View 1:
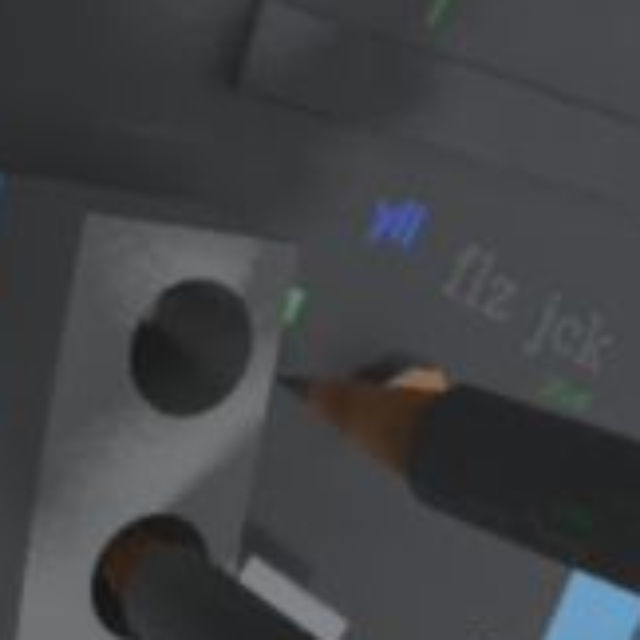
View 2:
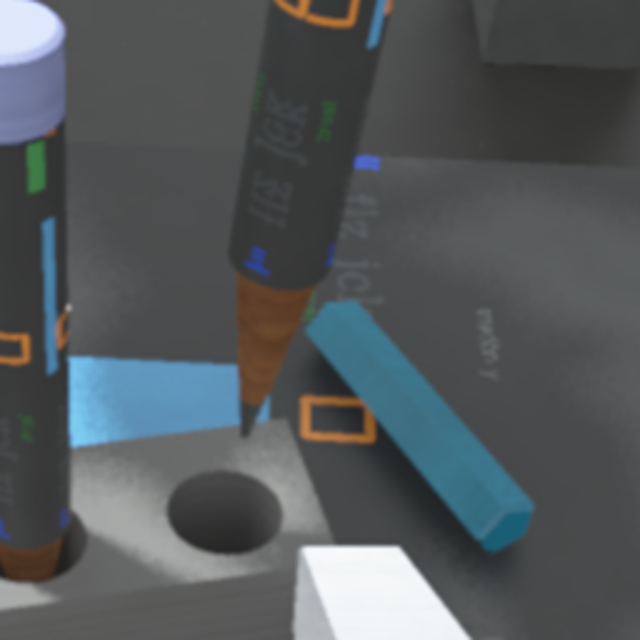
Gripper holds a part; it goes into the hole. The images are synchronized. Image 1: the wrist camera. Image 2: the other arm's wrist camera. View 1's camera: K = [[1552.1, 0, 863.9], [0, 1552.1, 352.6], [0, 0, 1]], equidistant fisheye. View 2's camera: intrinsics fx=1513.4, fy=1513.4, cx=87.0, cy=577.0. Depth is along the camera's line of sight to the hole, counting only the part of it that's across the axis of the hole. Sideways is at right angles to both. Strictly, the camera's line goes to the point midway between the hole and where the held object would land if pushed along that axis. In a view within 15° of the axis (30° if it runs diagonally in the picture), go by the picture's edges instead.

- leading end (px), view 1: [281, 379]
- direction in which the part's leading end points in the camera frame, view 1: [-0.81, -0.20, 0.55]
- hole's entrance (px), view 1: [192, 348]
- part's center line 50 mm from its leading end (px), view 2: [287, 217]
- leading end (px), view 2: [244, 435]
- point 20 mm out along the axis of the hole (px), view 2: [231, 440]
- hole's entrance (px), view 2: [224, 511]
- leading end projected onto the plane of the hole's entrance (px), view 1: [208, 339]
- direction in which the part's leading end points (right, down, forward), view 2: [-0.06, 0.64, 0.76]
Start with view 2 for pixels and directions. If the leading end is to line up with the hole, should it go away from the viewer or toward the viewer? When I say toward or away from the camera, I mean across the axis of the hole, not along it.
away
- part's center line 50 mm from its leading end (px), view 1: [494, 462]
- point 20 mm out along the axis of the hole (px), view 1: [253, 382]
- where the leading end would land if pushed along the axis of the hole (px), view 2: [235, 520]
